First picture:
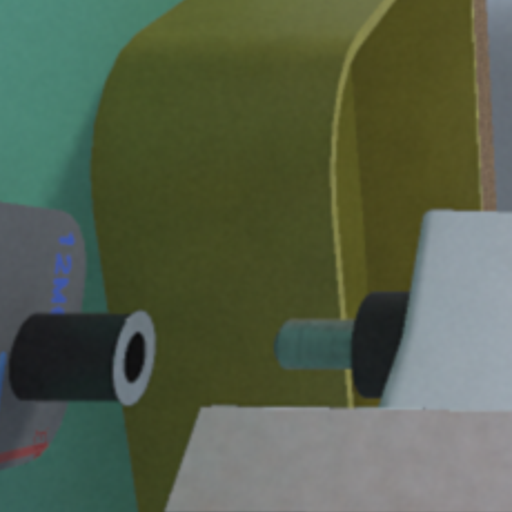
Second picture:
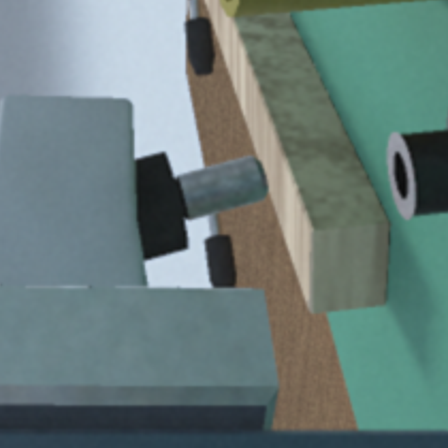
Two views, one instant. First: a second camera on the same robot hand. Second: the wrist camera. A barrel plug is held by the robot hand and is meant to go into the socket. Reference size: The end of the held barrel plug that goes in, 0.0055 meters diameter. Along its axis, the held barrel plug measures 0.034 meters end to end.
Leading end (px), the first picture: [281, 344]
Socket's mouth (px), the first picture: [134, 357]
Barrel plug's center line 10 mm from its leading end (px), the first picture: [362, 344]
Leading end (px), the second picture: [263, 176]
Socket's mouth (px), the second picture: [401, 175]
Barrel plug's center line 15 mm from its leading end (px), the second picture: [143, 208]
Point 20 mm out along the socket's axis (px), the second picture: [238, 192]
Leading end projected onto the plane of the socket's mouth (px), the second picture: [395, 162]
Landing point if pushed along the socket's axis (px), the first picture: [142, 342]
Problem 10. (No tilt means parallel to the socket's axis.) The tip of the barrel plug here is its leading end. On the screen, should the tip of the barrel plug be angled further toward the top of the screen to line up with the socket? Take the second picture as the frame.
No
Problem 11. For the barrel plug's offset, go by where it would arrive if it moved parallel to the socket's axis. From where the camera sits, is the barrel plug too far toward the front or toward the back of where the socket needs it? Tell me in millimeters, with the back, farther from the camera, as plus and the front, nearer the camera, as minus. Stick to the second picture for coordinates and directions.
+2 mm
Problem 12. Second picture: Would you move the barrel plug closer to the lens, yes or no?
Yes
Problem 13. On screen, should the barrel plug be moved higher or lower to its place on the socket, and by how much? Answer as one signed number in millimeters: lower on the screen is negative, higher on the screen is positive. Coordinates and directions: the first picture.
-2 mm
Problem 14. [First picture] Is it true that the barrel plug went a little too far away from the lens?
Yes
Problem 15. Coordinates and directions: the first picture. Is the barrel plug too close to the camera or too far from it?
Too far
